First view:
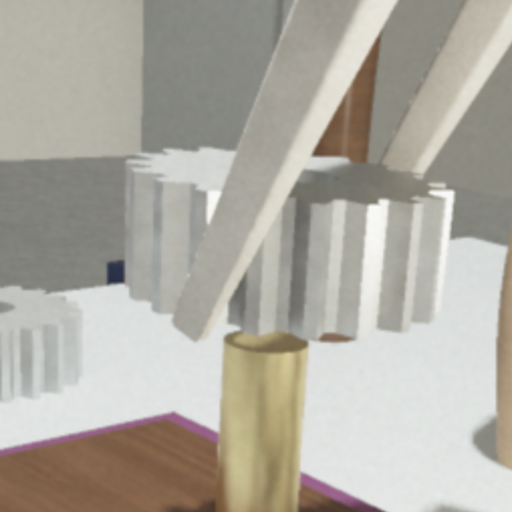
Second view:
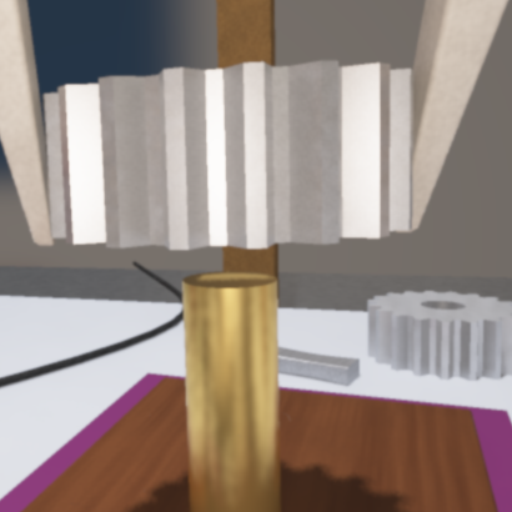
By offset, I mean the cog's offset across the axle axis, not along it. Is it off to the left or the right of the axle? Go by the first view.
right
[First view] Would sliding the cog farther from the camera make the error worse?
No
